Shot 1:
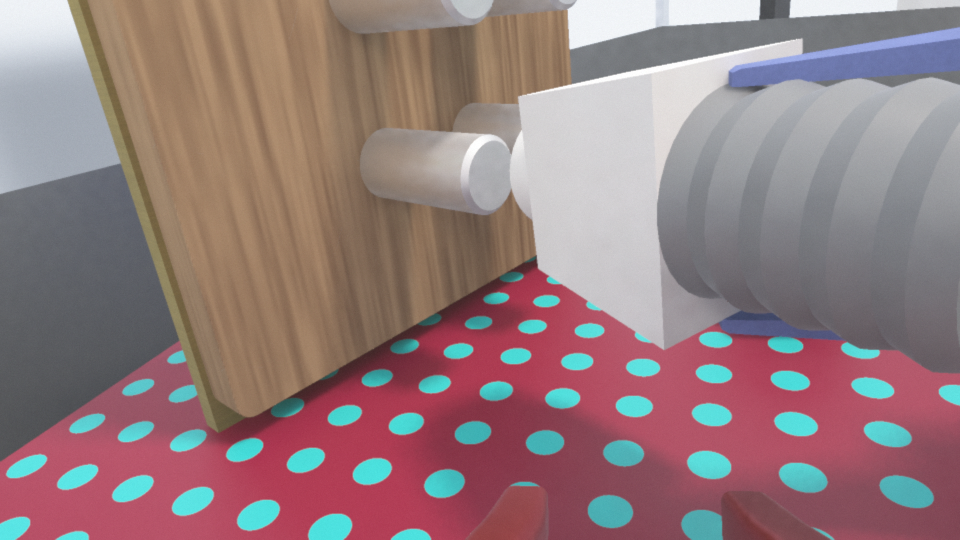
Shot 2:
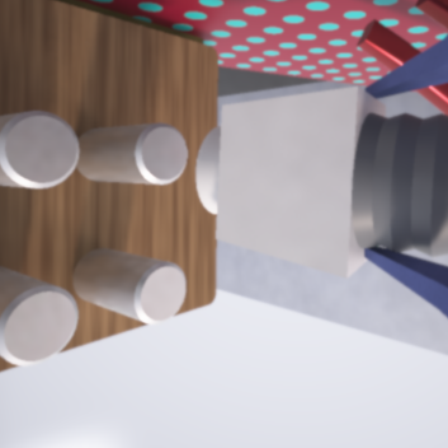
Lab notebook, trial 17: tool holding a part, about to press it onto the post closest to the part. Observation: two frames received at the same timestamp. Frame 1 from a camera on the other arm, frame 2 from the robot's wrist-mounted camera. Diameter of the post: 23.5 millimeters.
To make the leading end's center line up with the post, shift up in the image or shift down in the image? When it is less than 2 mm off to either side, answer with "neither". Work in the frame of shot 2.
up

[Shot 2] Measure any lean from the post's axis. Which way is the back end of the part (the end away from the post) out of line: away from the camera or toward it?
Away from the camera

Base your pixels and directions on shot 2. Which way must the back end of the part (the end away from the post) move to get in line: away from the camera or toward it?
Toward it

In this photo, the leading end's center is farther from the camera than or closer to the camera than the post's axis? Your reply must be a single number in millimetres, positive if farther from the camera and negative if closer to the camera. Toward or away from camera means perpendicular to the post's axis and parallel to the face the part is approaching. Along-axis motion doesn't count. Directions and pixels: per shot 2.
3.7

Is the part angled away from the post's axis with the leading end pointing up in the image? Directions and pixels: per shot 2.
yes
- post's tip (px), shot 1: (492, 175)
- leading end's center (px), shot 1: (558, 166)
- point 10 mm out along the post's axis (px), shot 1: (518, 179)
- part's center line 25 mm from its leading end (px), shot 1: (628, 177)
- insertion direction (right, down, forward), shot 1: [-0.75, -0.18, 0.64]
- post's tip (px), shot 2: (165, 153)
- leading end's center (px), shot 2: (220, 170)
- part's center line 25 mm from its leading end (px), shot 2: (285, 174)
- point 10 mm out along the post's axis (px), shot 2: (182, 153)
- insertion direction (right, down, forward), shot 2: [-0.80, -0.01, 0.60]
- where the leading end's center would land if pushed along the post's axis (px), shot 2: (173, 169)
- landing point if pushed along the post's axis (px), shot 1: (481, 159)

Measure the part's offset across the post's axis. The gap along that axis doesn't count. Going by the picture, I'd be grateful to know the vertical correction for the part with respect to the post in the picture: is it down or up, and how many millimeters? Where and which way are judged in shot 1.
Down, 4.4 mm

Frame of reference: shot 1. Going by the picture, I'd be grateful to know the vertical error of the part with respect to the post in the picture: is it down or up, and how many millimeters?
Up, 4.4 mm
